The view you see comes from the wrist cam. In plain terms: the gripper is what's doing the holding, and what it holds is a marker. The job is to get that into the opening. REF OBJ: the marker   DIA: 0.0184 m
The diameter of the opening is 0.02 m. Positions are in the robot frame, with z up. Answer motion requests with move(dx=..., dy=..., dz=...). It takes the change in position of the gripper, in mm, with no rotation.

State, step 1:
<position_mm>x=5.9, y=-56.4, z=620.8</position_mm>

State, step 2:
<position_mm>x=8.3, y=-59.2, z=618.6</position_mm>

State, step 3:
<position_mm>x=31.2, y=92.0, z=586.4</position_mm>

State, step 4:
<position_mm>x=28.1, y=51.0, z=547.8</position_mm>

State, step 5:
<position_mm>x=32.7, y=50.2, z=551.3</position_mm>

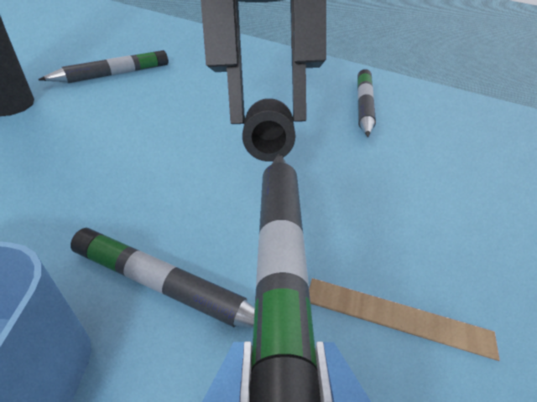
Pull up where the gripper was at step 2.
x=8.3, y=-59.2, z=618.6
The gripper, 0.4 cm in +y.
move(dx=0.0, dy=4.0, dz=0.0)
